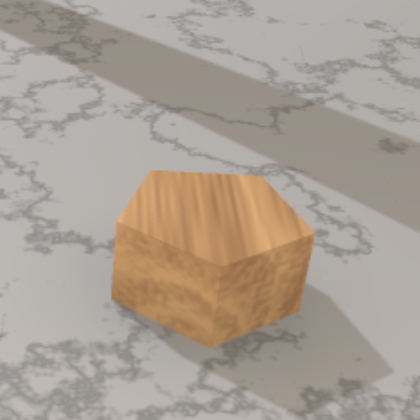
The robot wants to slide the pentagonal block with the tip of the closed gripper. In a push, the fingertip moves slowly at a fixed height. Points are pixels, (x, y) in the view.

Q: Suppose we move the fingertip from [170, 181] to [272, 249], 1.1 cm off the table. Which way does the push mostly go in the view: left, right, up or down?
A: right

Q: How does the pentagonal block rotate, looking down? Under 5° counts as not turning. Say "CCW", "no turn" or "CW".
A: CW
